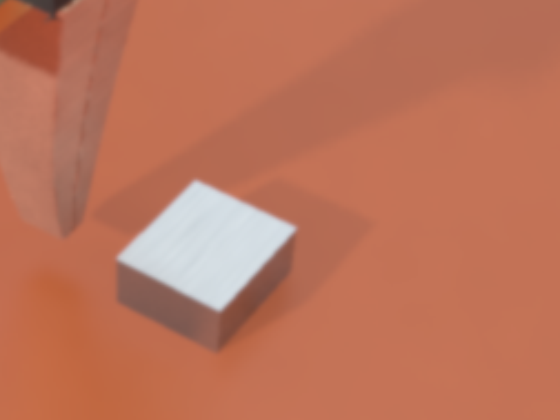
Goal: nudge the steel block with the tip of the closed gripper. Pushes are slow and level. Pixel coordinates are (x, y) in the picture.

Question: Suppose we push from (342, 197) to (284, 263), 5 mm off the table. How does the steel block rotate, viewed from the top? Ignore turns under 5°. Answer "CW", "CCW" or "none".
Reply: CW
